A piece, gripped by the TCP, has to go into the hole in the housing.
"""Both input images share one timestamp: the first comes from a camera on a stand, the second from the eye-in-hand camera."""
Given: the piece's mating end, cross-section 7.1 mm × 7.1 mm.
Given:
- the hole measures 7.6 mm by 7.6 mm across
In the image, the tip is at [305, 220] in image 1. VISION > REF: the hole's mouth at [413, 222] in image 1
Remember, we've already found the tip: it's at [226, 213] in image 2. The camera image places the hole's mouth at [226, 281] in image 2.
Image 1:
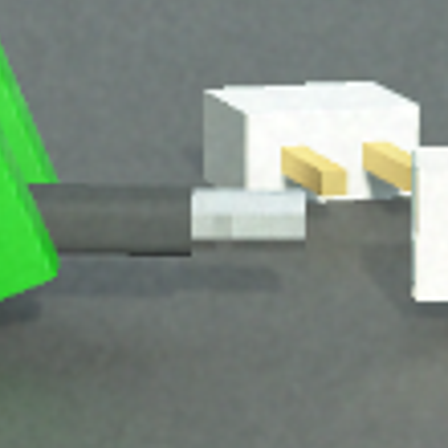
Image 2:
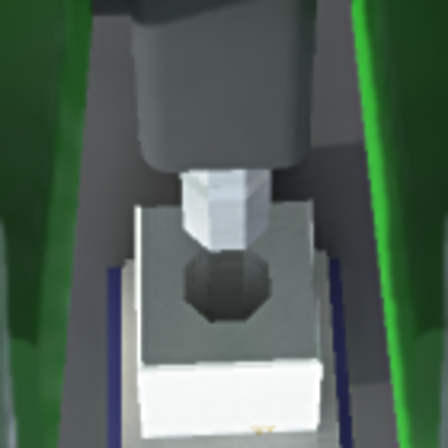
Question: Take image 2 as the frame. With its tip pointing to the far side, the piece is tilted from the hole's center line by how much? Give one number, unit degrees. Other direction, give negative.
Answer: 0.0
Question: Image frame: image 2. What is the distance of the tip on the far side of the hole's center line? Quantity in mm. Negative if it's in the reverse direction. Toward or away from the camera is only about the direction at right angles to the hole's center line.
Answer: -0.2
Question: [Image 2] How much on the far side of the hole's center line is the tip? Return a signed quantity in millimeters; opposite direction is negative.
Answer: -0.2
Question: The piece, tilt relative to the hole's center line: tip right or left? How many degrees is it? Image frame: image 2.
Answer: right, 0.1 degrees
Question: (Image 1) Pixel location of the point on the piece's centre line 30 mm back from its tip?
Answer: [61, 219]
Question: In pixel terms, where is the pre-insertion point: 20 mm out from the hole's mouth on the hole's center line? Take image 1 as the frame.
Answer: [249, 222]
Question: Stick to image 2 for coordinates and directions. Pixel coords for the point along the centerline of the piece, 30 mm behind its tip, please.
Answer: [223, 18]
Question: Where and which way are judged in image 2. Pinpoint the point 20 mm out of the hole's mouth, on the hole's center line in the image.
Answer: [225, 171]
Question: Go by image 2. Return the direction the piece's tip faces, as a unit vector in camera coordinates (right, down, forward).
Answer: [-0.02, 0.63, 0.78]
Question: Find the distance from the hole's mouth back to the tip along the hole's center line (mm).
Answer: 13.2 mm
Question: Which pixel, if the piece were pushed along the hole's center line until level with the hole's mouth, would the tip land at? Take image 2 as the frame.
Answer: [226, 283]
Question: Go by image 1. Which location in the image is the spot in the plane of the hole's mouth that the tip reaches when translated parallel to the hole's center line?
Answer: [413, 221]
